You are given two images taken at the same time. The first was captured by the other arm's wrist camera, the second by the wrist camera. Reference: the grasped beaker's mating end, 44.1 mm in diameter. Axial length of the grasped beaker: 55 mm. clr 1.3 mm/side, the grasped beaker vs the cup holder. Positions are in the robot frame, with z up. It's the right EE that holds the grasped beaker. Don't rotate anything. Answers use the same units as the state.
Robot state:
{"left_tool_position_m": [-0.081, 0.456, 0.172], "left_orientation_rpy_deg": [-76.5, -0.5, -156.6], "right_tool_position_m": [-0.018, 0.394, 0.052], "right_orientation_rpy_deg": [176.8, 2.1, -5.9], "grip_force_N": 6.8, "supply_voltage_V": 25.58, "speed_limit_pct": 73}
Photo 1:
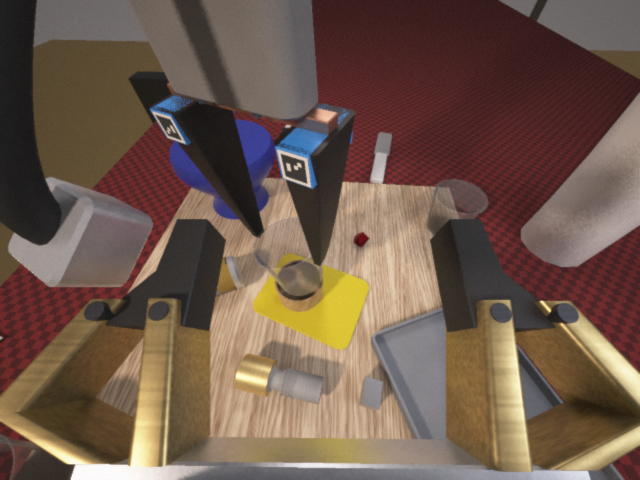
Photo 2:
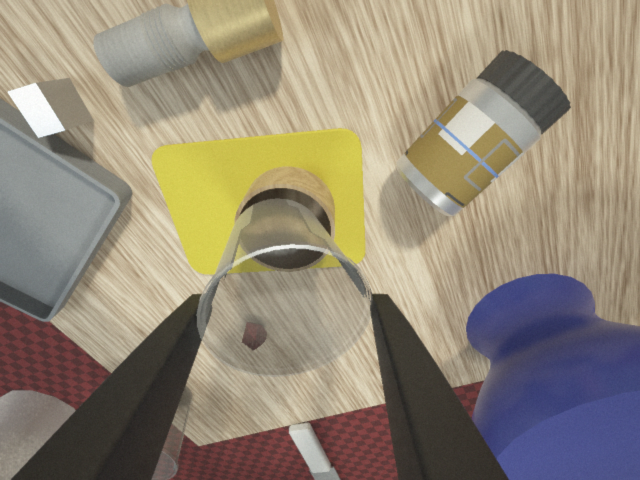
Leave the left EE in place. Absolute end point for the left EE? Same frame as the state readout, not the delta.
[-0.081, 0.456, 0.172]

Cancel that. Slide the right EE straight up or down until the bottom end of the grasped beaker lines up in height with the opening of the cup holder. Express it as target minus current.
[0.000, 0.000, -0.005]
